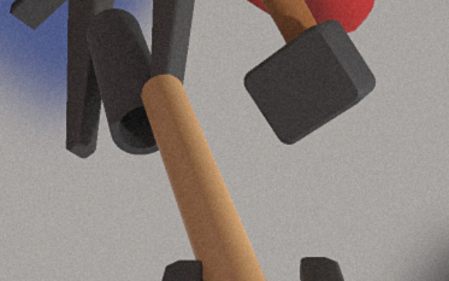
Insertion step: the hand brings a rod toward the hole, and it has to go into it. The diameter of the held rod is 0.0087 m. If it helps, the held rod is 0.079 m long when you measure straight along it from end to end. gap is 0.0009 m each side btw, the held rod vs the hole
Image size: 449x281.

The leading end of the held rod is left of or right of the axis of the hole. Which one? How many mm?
Right, 6.1 mm
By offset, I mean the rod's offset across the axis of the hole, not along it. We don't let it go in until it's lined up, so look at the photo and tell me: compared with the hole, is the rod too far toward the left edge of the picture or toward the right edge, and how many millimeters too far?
Toward the right edge, 6.1 mm
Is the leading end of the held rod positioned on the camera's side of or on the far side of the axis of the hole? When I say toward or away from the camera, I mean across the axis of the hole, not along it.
Camera's side
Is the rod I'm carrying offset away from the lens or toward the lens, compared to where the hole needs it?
It's offset toward the lens.
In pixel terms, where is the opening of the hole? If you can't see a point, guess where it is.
[143, 127]
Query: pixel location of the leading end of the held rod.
[161, 90]
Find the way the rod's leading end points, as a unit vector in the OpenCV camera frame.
[-0.27, -0.61, 0.74]
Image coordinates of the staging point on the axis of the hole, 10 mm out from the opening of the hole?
[152, 155]
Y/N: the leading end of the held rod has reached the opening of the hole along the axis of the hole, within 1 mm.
Yes
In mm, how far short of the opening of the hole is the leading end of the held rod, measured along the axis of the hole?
0.4 mm
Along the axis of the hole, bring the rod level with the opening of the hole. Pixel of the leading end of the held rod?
[161, 89]
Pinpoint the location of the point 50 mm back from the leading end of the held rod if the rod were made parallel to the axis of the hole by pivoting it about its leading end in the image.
[225, 258]
